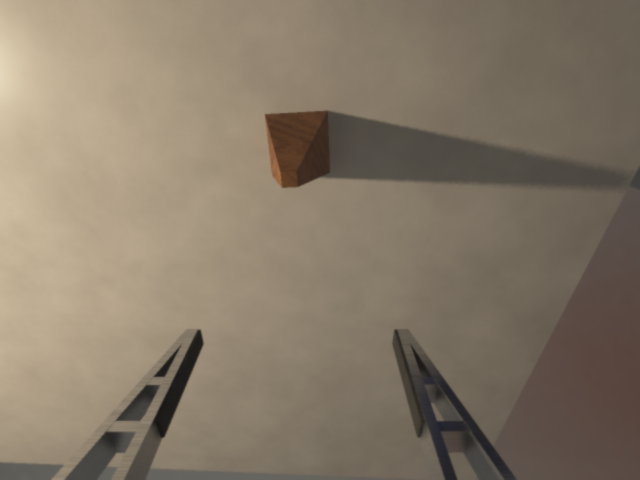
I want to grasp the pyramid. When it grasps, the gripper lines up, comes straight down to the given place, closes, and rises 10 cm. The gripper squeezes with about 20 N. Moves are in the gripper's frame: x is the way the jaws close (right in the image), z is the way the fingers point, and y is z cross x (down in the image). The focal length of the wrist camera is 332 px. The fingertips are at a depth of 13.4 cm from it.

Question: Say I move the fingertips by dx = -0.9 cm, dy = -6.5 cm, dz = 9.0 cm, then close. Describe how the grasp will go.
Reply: The fingers miss it, and close on air.

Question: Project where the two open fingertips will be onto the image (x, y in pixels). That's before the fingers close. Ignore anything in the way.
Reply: (219, 131) and (357, 131)

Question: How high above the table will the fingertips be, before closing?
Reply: 5.3 cm

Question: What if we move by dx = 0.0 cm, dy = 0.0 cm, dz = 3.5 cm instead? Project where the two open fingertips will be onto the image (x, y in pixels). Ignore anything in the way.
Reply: (224, 286) and (379, 286)

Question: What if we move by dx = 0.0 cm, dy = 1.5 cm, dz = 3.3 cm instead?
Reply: (227, 312) and (376, 312)
